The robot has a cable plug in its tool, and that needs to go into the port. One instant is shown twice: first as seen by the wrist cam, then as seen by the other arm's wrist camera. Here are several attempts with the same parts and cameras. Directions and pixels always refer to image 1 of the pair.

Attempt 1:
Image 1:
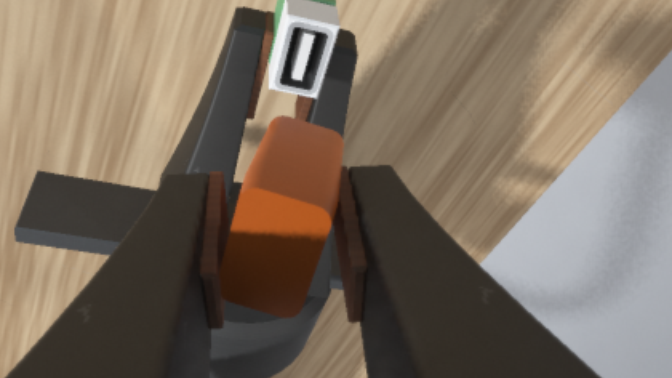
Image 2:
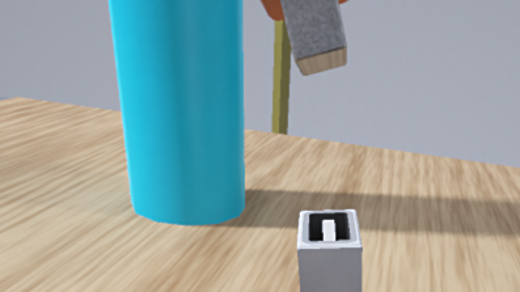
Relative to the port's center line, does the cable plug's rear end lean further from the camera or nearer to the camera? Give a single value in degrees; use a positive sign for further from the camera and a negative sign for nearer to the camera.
-18.0
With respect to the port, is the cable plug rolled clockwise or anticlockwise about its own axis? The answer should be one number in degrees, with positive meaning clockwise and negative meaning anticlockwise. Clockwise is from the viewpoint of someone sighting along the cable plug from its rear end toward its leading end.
1.1
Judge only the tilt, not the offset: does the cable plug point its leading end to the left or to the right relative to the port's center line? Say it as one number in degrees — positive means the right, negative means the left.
6.3
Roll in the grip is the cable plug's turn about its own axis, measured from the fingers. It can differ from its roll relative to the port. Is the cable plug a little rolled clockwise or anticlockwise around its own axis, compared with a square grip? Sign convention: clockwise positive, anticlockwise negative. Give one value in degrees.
17.5
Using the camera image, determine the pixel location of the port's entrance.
(303, 59)
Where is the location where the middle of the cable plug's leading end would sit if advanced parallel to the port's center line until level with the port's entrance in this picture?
(295, 83)

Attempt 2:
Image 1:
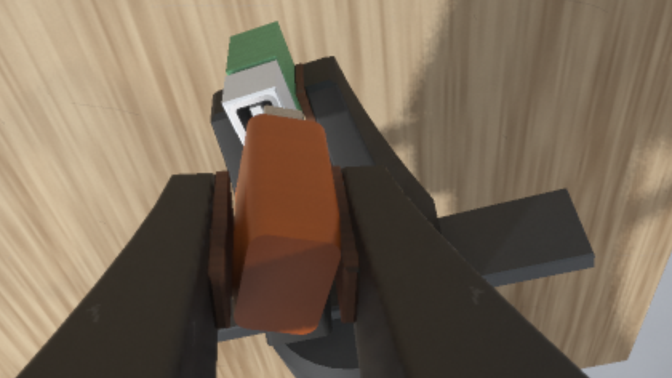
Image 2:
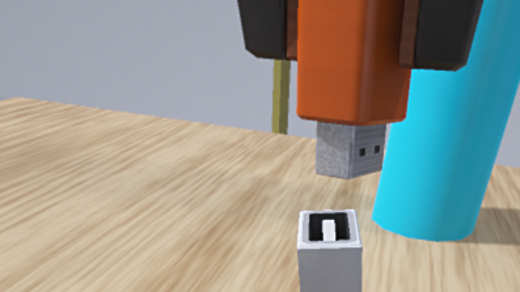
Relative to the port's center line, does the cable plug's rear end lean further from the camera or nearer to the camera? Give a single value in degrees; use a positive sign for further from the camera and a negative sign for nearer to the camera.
-7.8
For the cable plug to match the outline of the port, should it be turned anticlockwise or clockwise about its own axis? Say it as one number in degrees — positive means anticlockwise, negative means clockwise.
30.8
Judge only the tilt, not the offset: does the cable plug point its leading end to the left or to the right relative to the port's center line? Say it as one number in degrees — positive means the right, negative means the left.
-2.1
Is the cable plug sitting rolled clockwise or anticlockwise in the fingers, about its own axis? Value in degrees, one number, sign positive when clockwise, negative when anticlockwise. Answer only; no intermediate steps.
12.6
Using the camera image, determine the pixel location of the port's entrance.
(264, 131)
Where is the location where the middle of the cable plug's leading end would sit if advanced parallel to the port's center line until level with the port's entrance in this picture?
(277, 111)

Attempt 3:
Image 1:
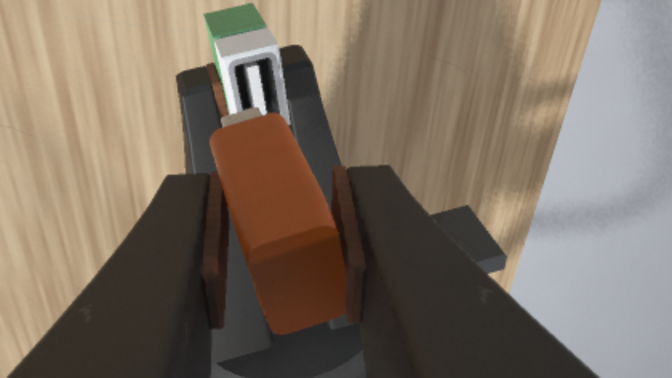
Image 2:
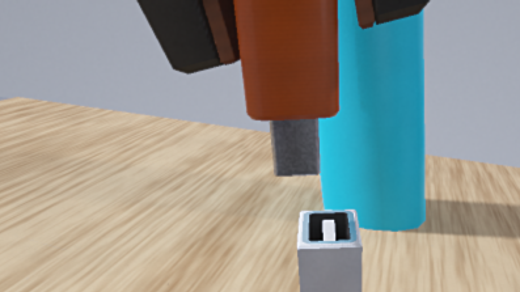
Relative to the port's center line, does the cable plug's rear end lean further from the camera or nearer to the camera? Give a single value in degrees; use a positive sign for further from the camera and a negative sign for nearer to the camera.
0.0
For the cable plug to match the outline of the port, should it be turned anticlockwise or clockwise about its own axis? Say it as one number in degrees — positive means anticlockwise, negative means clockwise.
-3.3
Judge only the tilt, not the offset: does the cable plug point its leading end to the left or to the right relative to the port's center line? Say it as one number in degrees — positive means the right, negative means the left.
0.0
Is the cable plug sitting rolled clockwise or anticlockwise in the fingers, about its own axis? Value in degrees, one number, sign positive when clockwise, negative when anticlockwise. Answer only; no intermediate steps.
-9.9
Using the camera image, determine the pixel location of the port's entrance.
(258, 93)
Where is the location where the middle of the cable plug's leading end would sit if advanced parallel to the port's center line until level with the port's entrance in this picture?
(236, 113)
